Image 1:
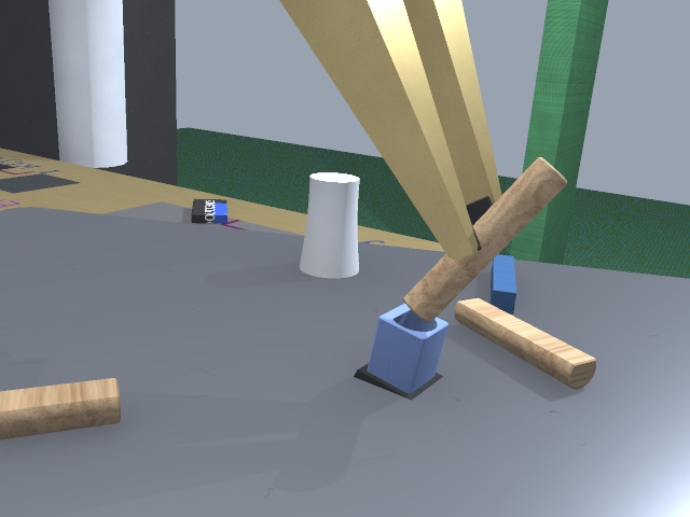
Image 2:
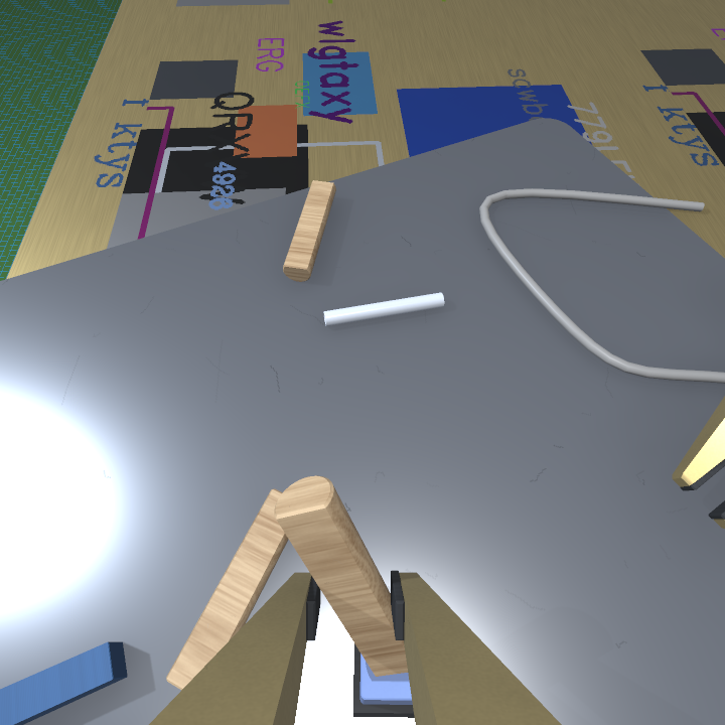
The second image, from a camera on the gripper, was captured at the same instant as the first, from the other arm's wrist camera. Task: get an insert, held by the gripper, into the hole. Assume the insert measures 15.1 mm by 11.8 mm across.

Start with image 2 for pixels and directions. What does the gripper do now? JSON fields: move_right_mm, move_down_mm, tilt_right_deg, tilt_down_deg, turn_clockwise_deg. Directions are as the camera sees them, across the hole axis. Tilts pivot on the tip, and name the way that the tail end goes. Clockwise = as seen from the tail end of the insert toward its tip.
{"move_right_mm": -0.5, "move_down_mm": -0.4, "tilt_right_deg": 21, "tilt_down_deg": 22, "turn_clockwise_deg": 1}
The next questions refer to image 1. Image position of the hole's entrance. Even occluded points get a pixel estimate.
x=414, y=319
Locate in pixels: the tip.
x=415, y=308
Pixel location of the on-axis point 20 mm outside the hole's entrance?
x=426, y=270
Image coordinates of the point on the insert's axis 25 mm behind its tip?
x=463, y=259
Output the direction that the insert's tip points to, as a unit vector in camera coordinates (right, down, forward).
[-0.66, 0.72, 0.22]
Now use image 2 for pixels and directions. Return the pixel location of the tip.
x=396, y=659
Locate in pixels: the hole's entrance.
x=393, y=659
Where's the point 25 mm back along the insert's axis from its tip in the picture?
x=367, y=609
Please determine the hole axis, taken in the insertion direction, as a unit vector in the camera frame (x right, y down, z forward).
[-0.01, 0.63, 0.78]
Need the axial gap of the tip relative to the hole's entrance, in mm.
4.7
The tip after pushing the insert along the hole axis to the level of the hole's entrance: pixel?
x=395, y=661
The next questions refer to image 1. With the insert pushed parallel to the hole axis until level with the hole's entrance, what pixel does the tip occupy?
x=412, y=319
